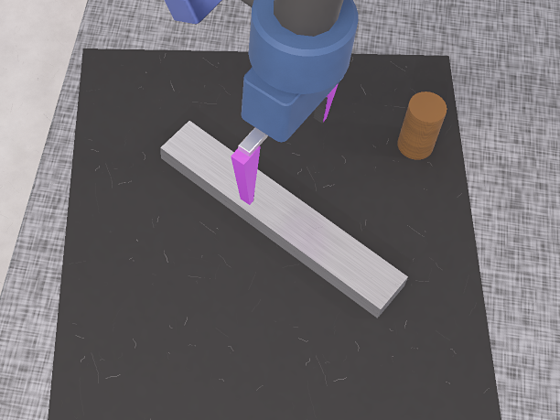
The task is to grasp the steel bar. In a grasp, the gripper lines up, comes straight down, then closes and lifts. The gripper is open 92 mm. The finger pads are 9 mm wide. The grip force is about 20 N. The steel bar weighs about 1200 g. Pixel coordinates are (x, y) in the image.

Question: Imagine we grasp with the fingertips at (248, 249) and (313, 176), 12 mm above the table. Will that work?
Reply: Yes.
